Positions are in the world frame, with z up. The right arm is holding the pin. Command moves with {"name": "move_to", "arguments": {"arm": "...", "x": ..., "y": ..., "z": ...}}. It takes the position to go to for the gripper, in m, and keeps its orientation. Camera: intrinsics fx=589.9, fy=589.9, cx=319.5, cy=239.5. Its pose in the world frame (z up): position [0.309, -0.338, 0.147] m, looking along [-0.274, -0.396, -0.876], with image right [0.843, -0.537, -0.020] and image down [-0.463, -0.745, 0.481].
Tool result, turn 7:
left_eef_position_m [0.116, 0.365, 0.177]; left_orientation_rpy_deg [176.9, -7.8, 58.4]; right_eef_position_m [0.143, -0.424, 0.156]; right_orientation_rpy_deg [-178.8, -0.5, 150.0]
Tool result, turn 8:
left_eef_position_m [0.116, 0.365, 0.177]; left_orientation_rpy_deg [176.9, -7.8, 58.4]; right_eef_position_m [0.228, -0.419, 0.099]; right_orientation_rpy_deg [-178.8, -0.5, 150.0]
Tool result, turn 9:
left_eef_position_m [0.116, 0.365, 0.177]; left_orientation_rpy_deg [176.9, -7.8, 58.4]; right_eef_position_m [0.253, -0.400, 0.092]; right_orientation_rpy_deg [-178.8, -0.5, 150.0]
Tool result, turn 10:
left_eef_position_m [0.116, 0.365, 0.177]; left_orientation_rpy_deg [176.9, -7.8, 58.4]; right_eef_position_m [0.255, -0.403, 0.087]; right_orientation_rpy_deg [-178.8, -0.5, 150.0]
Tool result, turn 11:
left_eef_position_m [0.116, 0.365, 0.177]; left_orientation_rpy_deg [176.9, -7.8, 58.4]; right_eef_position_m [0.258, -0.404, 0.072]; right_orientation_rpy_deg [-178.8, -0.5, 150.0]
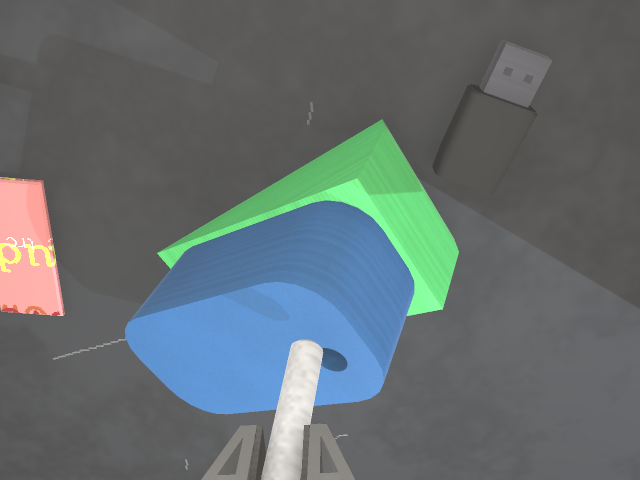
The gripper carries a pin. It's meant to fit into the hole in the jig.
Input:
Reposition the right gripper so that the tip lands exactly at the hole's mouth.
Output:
{"name": "move_to", "arguments": {"arm": "right", "x": 0.258, "y": -0.413, "z": 0.068}}
